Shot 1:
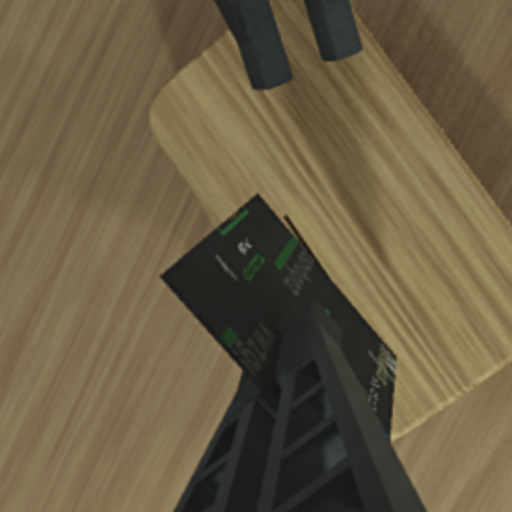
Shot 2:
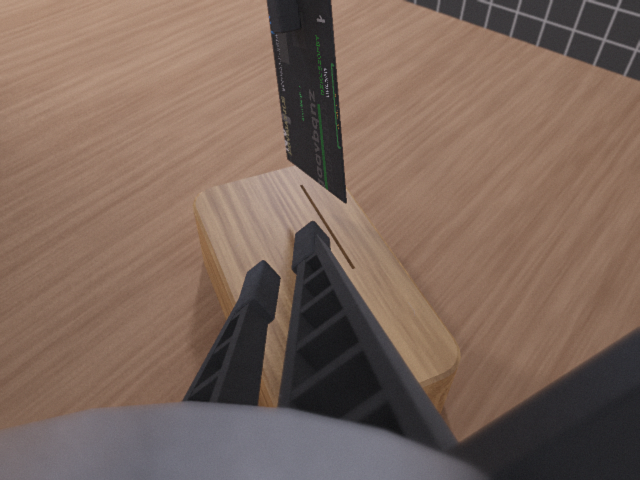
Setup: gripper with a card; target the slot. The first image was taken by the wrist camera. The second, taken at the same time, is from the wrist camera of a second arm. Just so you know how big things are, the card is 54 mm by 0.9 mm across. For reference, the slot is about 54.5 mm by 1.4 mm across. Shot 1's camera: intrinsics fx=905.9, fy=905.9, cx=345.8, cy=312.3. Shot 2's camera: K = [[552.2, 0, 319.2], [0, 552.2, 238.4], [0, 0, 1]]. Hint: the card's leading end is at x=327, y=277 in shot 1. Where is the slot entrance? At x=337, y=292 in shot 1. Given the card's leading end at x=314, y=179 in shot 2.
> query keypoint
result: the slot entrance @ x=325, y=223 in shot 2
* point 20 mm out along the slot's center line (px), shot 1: x=317, y=291
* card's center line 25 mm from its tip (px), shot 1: x=316, y=303
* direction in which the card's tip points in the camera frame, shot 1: [0.08, -0.27, 0.96]
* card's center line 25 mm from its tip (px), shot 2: x=307, y=116
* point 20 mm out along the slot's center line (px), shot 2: x=326, y=188
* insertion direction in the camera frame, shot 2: [-0.02, 0.69, 0.72]
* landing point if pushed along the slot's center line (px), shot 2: x=313, y=227
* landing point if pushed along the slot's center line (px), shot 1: x=353, y=280

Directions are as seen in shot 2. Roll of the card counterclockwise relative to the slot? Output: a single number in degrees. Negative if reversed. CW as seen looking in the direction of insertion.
1.8

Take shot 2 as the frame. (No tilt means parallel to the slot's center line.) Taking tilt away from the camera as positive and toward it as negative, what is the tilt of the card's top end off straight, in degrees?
+17.6°

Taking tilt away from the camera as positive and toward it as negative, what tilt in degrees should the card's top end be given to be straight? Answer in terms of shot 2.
-17.6°

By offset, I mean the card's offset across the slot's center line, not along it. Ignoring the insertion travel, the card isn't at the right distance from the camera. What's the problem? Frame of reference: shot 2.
It's too close to the camera.

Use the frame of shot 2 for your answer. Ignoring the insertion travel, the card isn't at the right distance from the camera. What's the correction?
Move it farther from the camera.

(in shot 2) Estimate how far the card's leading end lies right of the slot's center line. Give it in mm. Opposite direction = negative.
-5.1

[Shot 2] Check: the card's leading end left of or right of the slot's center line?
left

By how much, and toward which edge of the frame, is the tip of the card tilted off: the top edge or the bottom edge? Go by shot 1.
15.8° toward the top edge

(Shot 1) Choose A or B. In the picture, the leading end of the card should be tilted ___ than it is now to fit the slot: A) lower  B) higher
A

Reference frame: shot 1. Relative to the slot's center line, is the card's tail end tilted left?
no

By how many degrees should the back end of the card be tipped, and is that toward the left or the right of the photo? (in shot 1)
9.8°, toward the left.
